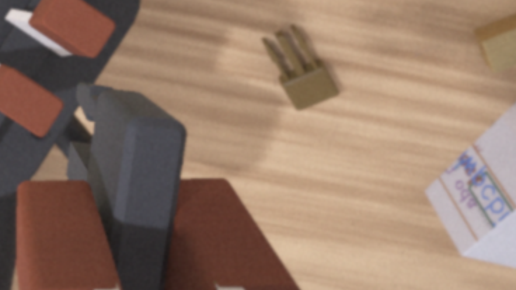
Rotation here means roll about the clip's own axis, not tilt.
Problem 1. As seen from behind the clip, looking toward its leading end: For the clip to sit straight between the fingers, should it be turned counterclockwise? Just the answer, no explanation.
Yes
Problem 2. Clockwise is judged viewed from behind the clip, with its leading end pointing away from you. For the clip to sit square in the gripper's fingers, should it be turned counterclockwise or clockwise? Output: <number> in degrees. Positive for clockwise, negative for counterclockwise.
-7
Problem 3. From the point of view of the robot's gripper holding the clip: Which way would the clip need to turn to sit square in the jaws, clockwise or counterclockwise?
Counterclockwise
